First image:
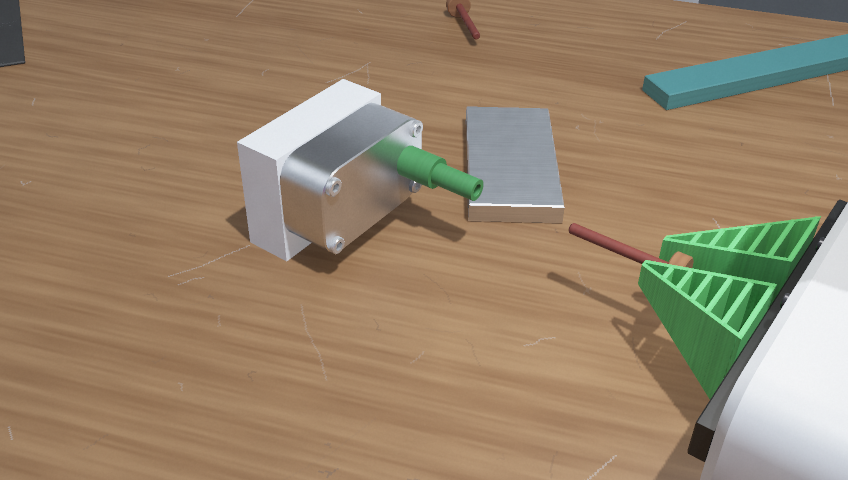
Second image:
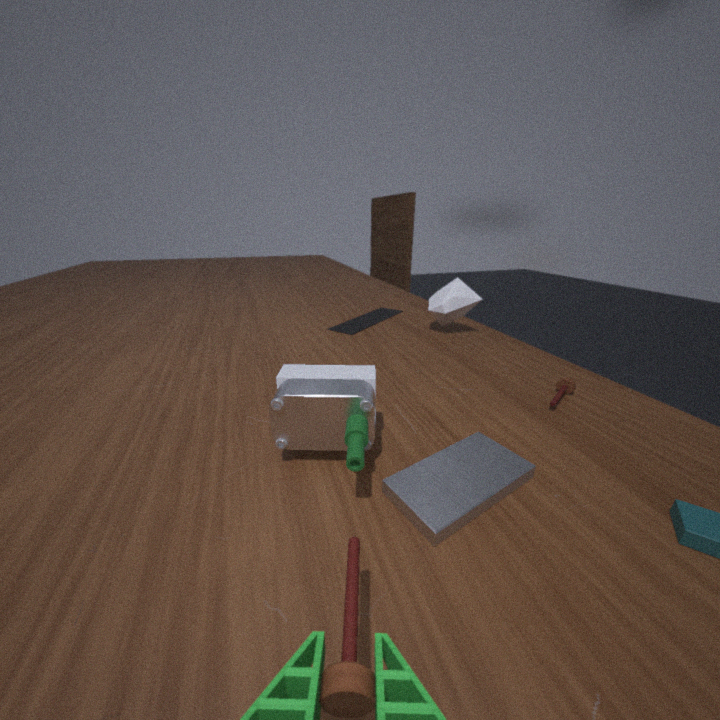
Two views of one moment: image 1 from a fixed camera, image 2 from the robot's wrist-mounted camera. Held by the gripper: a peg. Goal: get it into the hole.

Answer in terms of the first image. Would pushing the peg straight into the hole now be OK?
Not yet. Move the peg 1 mm toward the bottom of the picture and 1 mm nearer to the camera. Then slide it straight in.
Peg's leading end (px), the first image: (570,227)
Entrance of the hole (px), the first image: (477,190)
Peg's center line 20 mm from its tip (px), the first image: (619,248)
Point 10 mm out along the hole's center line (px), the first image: (499,199)
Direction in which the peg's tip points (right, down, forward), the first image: [-0.81, -0.37, 0.45]
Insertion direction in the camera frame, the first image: [-0.81, -0.37, 0.45]
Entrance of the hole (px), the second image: (355,464)
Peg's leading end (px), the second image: (354,539)
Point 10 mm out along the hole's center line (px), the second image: (354,479)
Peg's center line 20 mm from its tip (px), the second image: (351,596)
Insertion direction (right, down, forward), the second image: [0.02, -0.39, 0.92]
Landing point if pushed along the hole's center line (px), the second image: (357,464)
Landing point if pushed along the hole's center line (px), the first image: (478,188)
